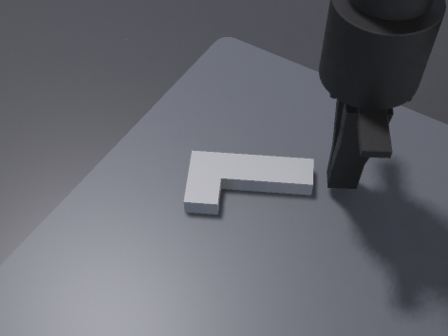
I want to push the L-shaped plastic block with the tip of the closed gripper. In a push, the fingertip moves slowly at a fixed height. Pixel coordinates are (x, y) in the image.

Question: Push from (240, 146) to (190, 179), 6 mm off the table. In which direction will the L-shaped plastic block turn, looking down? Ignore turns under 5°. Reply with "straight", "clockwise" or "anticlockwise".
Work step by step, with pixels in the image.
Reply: In the image, it goes mostly left.
The center of mass is at (241, 177).
The push's line passes above the center of mass.
Pushing left, above the center of mass, turns it counterclockwise.
Answer: anticlockwise
